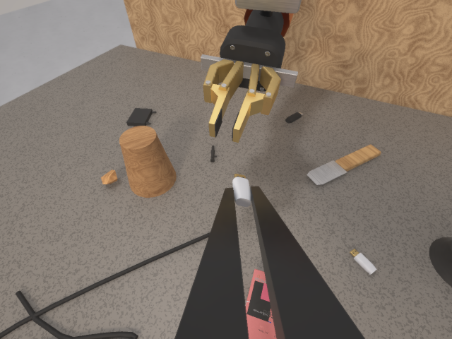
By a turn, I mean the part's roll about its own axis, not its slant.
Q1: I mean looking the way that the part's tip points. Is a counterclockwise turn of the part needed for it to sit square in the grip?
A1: Yes

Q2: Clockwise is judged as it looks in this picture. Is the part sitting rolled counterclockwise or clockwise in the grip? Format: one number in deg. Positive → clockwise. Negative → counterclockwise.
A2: +19

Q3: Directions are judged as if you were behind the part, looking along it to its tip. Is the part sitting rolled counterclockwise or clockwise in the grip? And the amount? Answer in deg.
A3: 19° clockwise

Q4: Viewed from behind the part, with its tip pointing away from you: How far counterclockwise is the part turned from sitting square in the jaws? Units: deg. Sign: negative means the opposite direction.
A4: -19
